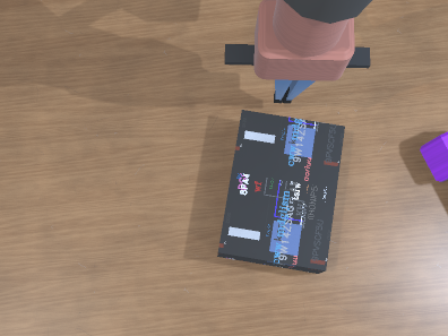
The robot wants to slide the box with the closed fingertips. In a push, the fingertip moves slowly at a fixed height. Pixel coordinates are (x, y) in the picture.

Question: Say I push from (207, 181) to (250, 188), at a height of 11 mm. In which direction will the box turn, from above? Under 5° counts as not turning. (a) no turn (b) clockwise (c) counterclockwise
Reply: a
